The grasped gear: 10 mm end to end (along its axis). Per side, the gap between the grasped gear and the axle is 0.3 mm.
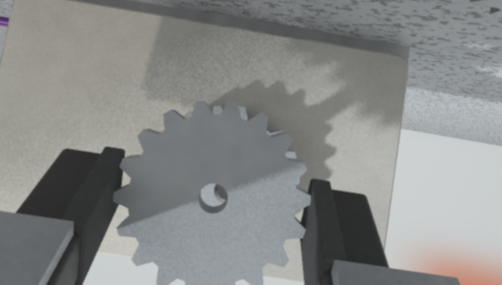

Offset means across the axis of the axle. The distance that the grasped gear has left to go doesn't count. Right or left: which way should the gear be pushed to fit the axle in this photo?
It should be pushed to the right.
